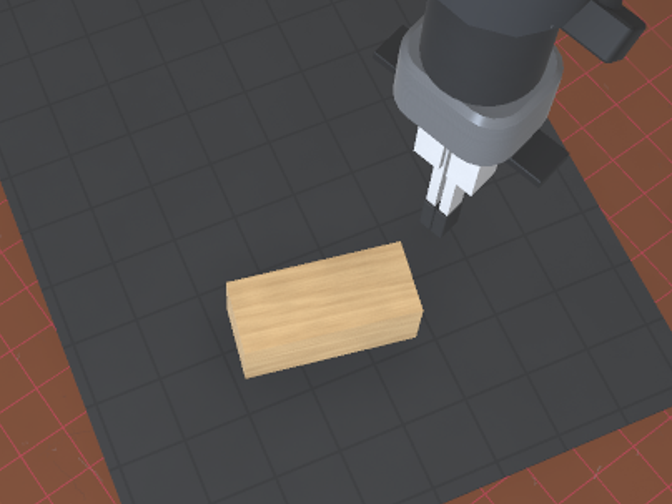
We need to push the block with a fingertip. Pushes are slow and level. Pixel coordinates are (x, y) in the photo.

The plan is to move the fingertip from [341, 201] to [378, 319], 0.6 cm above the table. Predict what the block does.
It slides, and turns clockwise by about 35° (seen from above).
